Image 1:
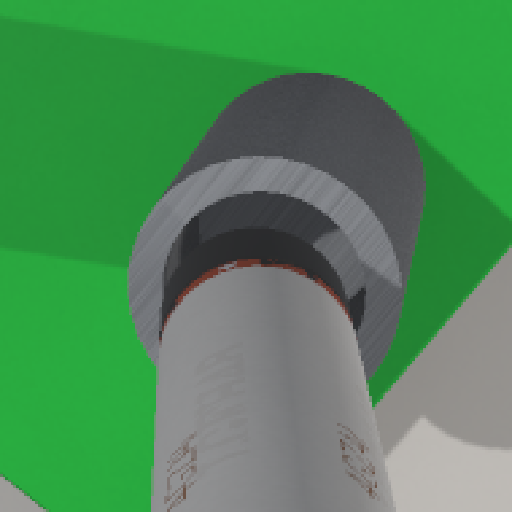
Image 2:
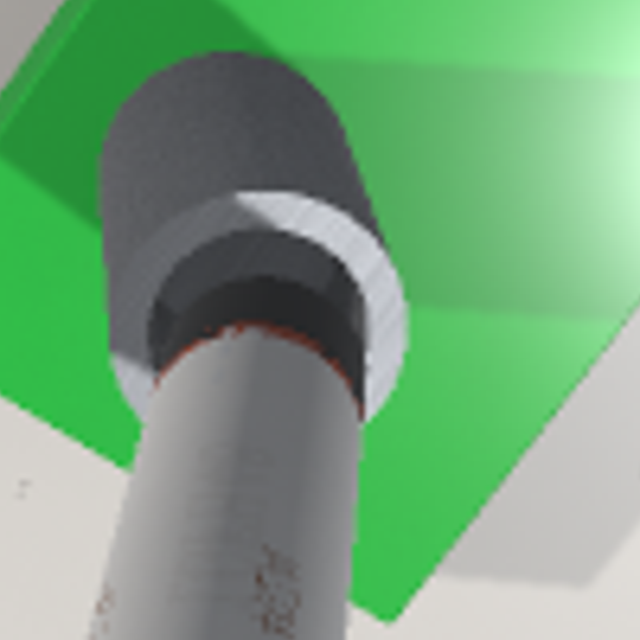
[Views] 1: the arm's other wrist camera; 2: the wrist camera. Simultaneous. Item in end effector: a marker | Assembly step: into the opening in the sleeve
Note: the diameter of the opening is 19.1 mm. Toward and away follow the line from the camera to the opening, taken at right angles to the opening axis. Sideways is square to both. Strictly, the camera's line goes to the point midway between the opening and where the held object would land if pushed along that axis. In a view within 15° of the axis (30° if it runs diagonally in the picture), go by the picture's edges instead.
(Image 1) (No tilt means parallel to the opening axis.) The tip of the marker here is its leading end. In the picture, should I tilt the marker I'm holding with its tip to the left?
No
